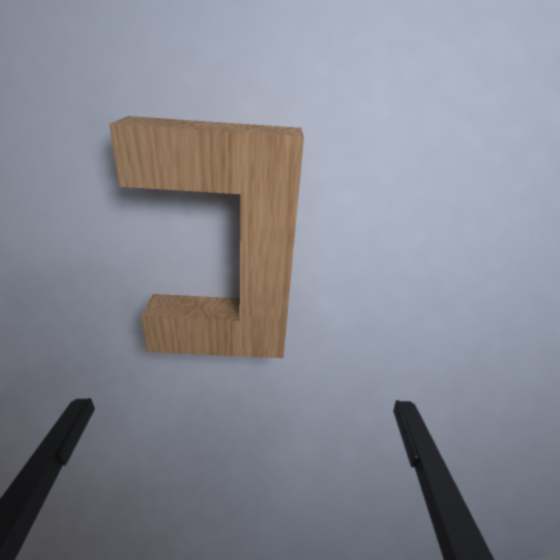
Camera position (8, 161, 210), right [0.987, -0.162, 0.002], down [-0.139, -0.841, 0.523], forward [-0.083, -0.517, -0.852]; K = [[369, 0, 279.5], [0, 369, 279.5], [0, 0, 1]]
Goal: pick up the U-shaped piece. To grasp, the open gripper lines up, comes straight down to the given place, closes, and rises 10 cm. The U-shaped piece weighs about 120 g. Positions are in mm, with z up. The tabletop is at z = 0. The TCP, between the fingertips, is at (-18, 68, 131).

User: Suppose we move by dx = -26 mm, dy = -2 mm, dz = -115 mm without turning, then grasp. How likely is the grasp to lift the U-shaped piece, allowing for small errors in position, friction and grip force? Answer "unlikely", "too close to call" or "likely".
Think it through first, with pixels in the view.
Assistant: Open fingertips: (136, 254) and (298, 255)
Their height above the table: 15 mm
Way in: clear.
The fingers overlap it by 10 mm from their tips.
Width at the pads: 29 mm
Once gripped, the pads press on it head-on.
Weight: about 120 g
Center of mass: (231, 253), 22 mm horizontally from the middle of where it's gripped
The pads can hold that.
Answer: likely
